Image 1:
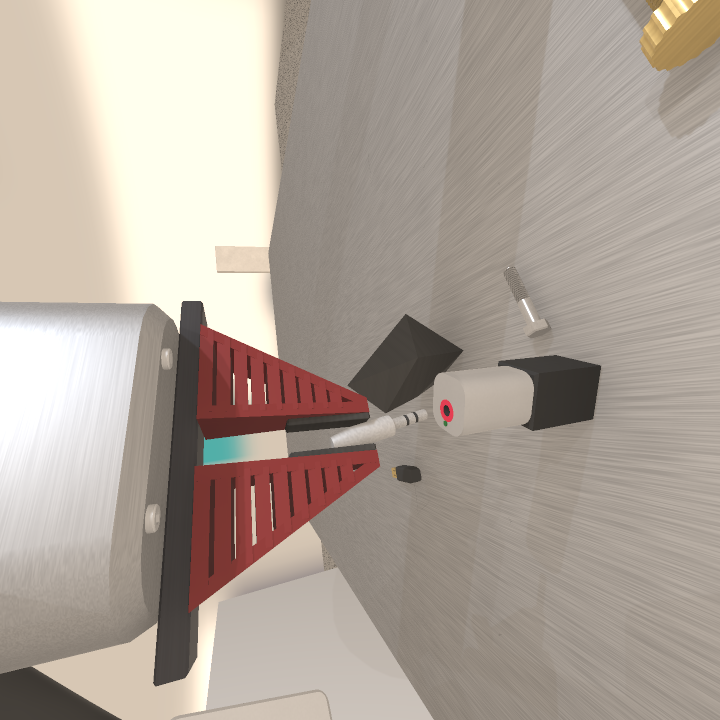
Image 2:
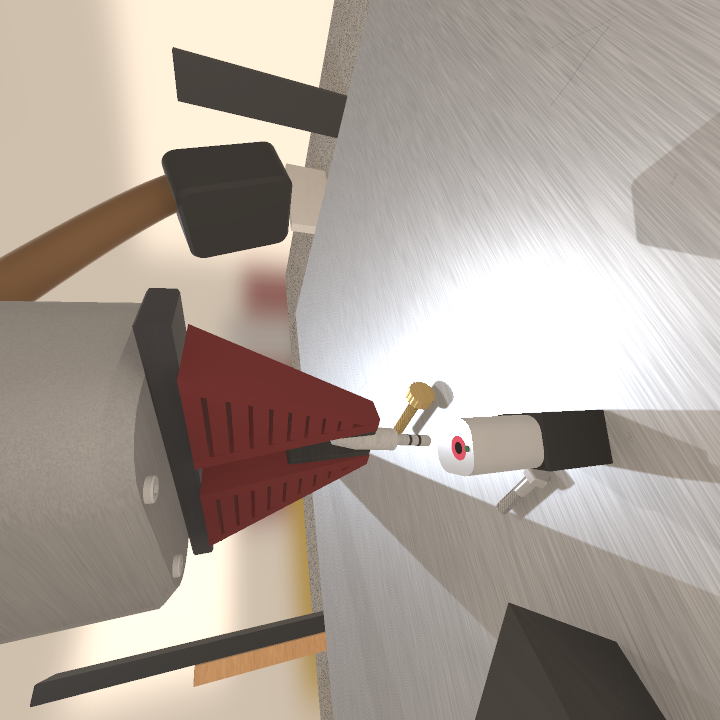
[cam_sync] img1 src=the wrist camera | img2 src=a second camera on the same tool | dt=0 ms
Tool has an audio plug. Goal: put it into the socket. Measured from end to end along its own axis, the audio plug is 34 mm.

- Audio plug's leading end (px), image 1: (425, 413)
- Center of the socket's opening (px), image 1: (446, 410)
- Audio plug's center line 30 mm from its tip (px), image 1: (344, 440)
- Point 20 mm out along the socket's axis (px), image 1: (395, 418)
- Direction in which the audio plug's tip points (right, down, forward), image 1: [0.90, -0.20, 0.39]
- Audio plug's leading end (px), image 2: (428, 440)
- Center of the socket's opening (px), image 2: (458, 447)
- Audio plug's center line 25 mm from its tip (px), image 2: (361, 437)
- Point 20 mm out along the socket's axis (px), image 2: (405, 452)
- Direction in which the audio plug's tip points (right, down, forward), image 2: [0.90, 0.14, 0.41]
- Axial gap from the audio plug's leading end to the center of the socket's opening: 10.2 mm
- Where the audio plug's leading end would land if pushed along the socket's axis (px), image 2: (455, 438)
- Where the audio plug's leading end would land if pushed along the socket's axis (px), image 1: (451, 409)

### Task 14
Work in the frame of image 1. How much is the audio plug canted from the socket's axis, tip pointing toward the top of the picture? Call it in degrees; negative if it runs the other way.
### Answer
8

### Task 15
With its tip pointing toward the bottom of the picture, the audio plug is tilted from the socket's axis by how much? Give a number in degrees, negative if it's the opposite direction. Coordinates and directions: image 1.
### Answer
-8

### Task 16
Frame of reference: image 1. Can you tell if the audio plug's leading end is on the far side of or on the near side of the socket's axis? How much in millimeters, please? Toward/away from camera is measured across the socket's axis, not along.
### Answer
Near side, 3.3 mm

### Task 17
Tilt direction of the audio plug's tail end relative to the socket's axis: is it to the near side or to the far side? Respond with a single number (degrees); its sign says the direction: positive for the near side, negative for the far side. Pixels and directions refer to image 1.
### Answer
3

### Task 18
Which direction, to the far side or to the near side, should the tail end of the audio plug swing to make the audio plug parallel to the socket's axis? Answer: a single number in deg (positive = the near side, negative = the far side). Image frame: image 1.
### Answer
-3

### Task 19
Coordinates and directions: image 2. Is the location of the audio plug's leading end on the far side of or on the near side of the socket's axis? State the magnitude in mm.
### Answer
Far side, 1.2 mm

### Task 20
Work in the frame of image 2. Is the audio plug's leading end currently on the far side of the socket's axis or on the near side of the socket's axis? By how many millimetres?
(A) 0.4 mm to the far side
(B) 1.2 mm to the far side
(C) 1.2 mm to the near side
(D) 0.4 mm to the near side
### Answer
B

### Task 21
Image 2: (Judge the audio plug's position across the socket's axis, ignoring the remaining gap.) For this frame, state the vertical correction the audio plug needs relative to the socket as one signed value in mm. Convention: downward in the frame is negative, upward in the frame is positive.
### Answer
-3.1 mm
